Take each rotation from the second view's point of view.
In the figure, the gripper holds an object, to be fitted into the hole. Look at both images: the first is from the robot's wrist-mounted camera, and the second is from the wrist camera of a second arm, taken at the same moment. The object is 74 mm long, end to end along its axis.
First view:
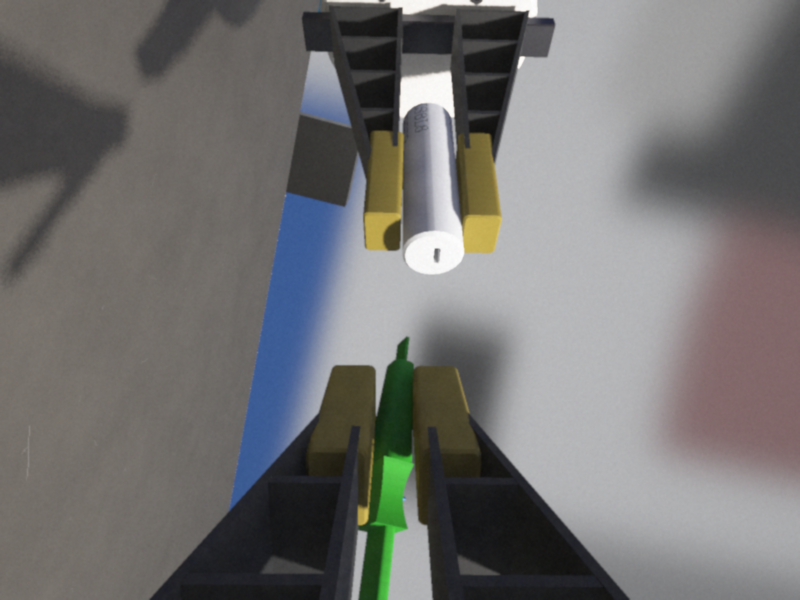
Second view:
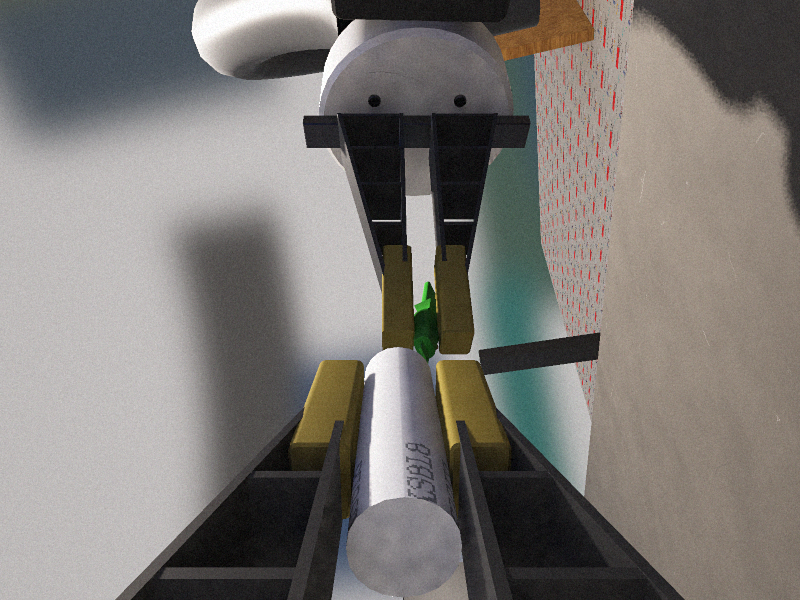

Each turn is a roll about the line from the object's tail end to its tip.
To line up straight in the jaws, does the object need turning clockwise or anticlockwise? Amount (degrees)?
25.7 degrees clockwise
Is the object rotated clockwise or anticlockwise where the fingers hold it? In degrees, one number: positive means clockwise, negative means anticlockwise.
-25.7
